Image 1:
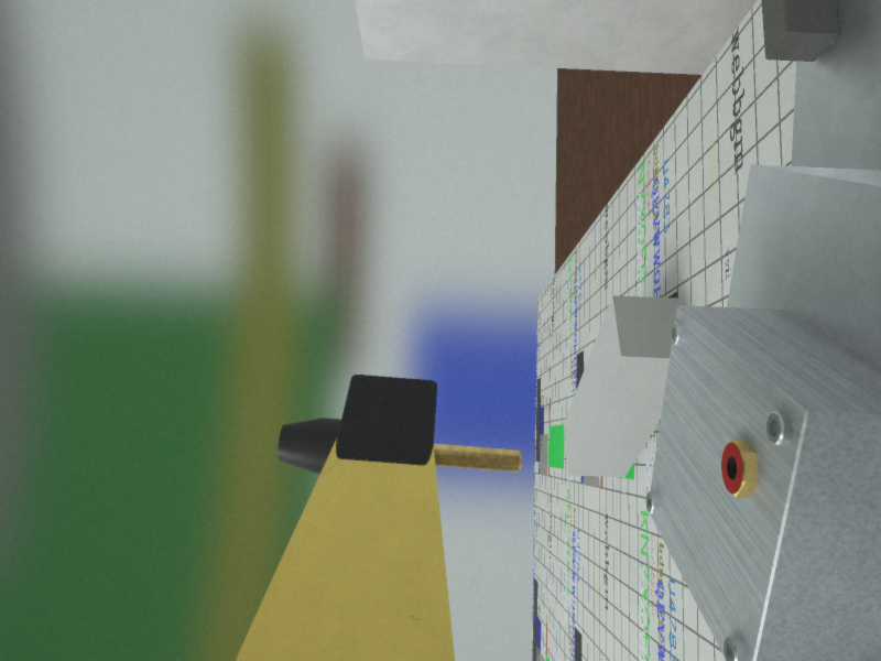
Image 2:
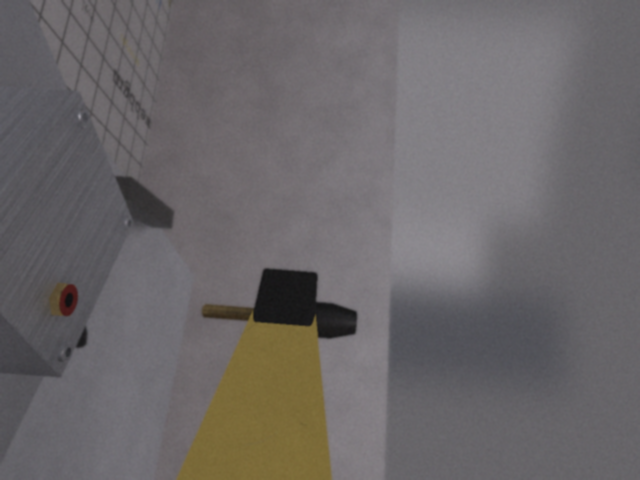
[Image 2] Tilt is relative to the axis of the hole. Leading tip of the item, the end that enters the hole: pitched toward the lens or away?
Toward the lens

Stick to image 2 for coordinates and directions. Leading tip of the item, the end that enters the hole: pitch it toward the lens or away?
Away
